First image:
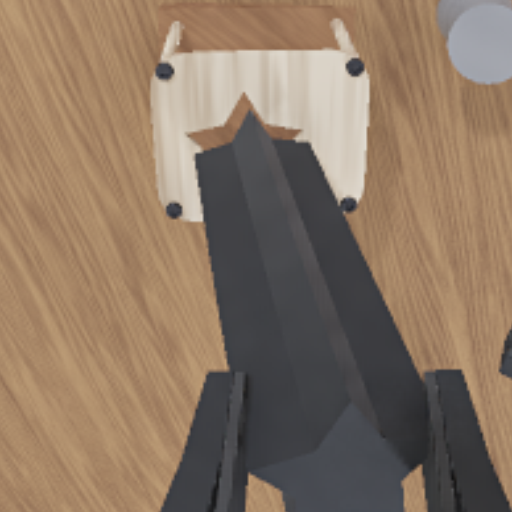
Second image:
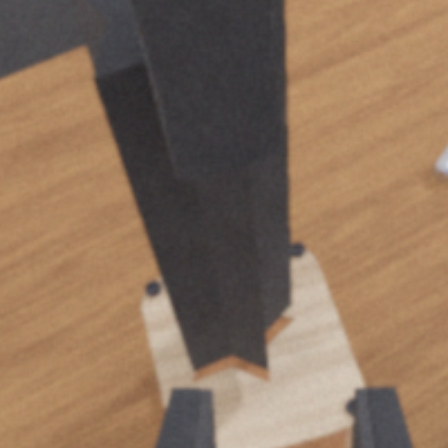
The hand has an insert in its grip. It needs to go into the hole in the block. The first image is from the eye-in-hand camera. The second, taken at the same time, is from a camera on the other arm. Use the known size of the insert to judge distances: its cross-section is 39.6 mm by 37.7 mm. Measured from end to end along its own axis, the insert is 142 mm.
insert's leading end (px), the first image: (252, 164)
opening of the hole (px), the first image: (245, 149)
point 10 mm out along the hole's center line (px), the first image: (245, 161)
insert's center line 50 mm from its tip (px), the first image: (275, 238)
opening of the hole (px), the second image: (234, 335)
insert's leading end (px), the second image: (232, 323)
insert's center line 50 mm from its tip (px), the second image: (219, 252)
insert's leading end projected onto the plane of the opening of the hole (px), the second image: (236, 341)
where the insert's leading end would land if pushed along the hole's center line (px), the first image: (252, 149)

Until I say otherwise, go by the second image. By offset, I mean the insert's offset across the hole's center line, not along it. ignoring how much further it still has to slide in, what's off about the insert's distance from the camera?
it's too close

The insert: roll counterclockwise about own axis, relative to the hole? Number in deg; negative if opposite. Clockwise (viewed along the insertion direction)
2

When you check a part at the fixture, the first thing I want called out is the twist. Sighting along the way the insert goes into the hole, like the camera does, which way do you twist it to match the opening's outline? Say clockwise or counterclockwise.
clockwise

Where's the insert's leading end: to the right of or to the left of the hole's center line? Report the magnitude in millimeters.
right, 0.1 mm

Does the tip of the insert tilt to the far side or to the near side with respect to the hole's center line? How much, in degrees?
far side, 6°

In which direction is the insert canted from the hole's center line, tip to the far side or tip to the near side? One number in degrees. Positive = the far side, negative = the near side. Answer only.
6

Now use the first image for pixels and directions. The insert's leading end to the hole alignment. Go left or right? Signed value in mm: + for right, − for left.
-2.6

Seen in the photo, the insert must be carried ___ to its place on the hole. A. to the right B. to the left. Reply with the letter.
B

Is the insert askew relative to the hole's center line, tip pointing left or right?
left

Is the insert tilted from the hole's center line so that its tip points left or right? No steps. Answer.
left
